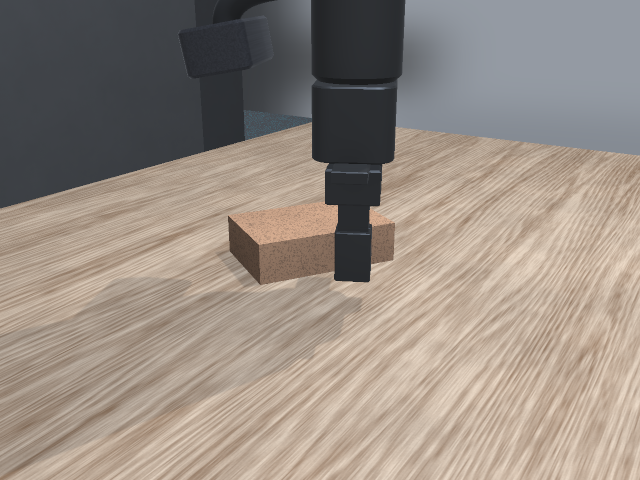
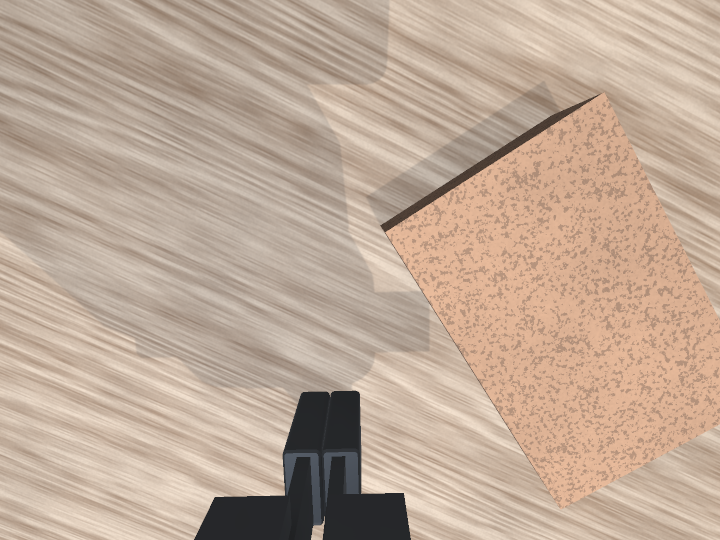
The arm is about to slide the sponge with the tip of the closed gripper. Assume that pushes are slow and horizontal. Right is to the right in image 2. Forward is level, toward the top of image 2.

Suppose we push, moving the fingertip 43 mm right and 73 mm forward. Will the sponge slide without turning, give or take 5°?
No.
